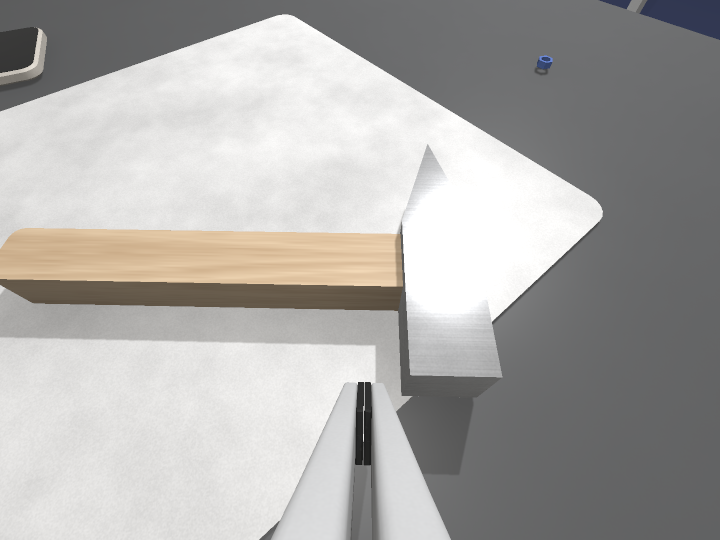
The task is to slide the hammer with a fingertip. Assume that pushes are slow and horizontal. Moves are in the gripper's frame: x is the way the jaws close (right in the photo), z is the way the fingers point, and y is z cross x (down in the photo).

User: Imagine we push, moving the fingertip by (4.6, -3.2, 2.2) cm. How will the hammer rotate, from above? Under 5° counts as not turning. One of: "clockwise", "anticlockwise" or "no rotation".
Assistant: anticlockwise

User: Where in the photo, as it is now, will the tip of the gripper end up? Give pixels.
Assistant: (479, 307)
